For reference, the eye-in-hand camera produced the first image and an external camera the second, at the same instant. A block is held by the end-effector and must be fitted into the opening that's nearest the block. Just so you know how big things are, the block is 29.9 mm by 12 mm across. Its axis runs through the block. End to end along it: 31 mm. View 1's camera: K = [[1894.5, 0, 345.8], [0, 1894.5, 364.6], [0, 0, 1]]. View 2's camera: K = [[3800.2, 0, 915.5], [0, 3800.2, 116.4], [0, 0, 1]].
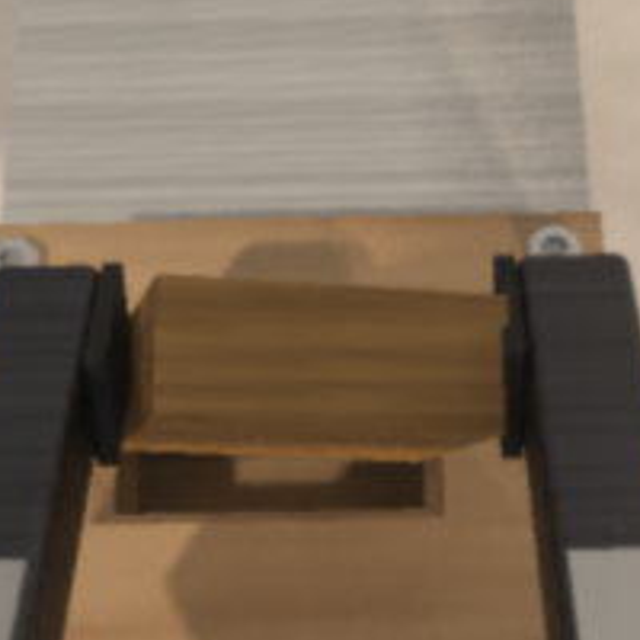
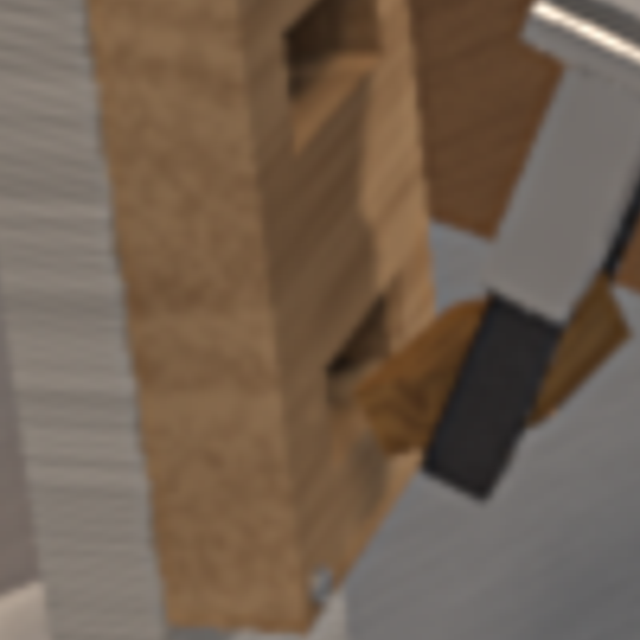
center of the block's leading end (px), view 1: (271, 395)
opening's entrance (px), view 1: (268, 442)
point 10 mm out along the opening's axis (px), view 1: (262, 397)
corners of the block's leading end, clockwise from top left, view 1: (122, 326), (418, 343), (416, 461), (117, 449)
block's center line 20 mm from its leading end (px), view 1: (308, 371)
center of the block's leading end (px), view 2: (418, 379)
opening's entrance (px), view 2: (367, 368)
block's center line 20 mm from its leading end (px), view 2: (516, 358)
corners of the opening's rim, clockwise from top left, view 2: (395, 286), (403, 363), (338, 454), (330, 374)
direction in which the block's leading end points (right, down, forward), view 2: [-0.83, 0.20, 0.52]
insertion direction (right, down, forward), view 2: [-0.98, -0.04, 0.19]
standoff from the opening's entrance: 9 mm
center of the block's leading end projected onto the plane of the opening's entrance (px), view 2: (366, 376)
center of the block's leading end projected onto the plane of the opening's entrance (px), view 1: (276, 433)
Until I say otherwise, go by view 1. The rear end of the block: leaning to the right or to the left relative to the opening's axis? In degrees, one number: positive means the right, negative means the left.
+10
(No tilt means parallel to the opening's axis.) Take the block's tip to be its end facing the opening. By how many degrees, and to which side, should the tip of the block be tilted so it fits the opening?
10° to the right
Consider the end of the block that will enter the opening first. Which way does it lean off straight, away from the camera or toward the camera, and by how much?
Away from the camera, 23°
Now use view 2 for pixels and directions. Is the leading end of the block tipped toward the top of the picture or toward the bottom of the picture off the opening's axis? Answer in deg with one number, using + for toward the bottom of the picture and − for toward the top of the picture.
+12
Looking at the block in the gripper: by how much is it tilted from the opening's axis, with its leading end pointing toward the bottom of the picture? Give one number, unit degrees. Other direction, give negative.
+12
